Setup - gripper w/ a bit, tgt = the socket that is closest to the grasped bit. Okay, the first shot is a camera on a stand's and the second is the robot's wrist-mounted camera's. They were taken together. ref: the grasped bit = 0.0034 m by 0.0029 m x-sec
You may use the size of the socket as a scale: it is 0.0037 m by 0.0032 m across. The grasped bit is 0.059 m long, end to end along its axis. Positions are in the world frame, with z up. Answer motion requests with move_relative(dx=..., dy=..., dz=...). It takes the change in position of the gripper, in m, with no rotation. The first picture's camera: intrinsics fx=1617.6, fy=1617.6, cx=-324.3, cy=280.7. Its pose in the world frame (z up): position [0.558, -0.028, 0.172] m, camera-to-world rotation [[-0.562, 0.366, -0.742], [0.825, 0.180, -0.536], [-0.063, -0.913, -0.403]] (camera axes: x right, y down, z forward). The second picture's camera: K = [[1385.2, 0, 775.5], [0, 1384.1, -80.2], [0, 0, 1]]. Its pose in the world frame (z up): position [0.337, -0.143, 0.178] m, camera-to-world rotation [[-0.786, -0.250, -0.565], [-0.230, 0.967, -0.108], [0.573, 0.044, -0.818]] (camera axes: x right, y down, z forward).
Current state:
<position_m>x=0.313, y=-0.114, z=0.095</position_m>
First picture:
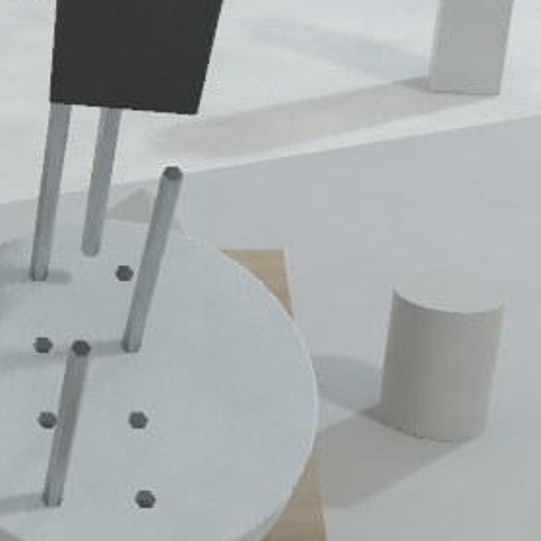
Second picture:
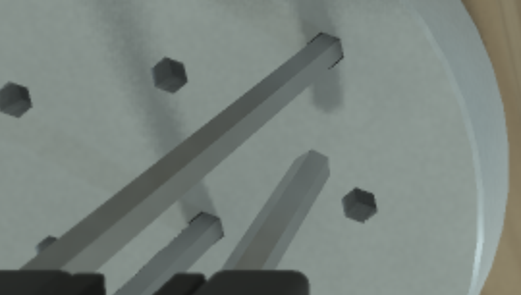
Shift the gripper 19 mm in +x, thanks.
move_relative(dx=0.019, dy=0.000, dz=0.000)
